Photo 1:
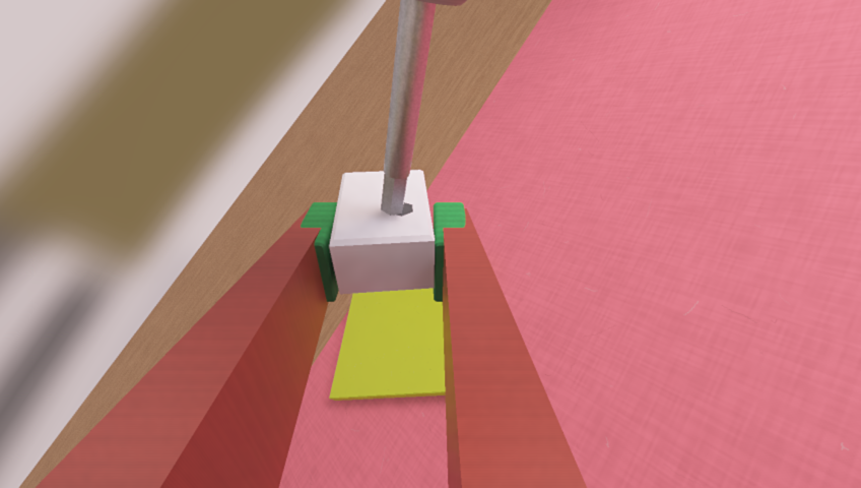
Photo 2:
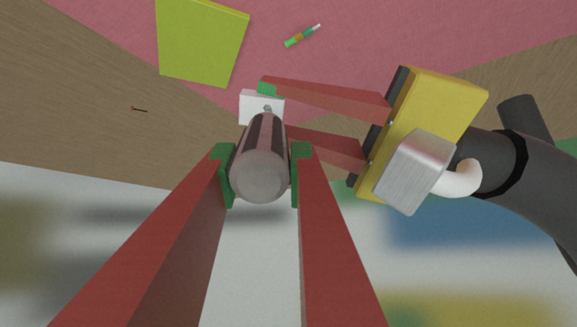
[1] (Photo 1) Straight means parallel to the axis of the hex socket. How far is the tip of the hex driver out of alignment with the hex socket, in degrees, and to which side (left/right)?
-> 9 degrees, left
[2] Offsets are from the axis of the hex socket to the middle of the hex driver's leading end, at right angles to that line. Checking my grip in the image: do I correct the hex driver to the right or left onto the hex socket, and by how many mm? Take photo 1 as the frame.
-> Right, 2 mm
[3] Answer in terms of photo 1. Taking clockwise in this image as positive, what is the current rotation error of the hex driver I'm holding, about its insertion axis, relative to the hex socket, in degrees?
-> +10°
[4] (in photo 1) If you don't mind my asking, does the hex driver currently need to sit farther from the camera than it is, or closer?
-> farther
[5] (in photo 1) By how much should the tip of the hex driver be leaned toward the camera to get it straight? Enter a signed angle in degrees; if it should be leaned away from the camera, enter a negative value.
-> 2°
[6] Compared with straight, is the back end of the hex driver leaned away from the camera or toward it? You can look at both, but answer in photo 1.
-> Toward the camera
